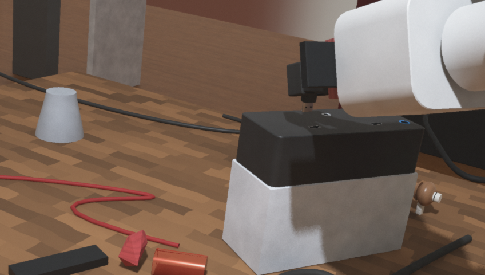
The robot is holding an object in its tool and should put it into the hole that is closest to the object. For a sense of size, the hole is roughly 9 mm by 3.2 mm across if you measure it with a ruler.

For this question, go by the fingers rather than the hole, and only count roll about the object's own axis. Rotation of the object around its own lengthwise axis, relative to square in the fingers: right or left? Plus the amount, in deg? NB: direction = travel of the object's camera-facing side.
Hard to tell from this view: somewhere between 14° left and 24° right. A closer look or another angle would help.
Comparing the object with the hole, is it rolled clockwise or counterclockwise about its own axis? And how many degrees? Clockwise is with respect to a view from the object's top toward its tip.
Hard to tell from this view: probably between 21° clockwise and 17° counterclockwise. A closer look or another angle would help.
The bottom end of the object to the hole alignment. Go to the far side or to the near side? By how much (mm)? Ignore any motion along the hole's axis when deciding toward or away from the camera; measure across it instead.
Unclear from this view: probably between 0.0 mm and 10.0 mm to the far side. A closer look or another angle would help.
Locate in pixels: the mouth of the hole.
[314, 127]
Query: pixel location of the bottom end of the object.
[306, 111]
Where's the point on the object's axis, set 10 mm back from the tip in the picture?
[309, 97]
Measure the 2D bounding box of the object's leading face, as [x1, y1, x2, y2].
[301, 110, 312, 112]
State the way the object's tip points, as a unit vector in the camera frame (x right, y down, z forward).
[-0.11, 0.93, 0.36]
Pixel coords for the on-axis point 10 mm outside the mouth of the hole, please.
[317, 112]
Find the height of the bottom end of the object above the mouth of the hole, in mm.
11.2 mm
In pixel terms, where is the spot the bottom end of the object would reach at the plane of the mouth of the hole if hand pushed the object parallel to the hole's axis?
[304, 127]
